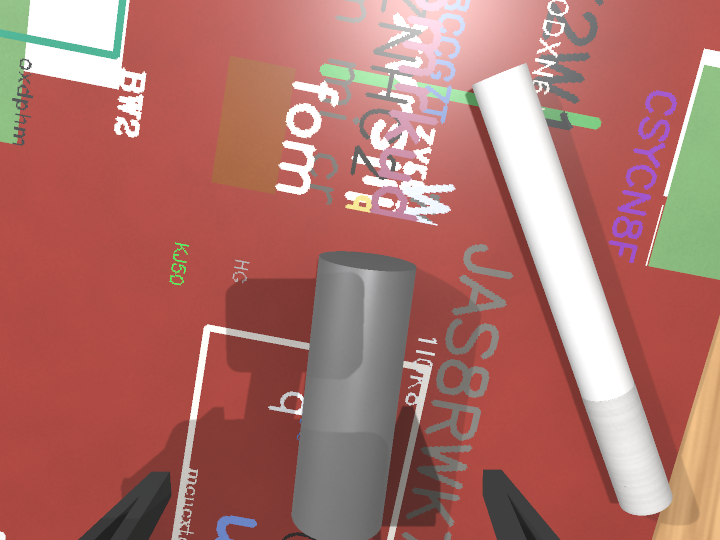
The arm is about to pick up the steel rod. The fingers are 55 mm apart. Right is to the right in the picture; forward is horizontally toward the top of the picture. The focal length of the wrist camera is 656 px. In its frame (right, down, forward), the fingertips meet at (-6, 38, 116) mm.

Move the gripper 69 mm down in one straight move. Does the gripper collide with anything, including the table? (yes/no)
no
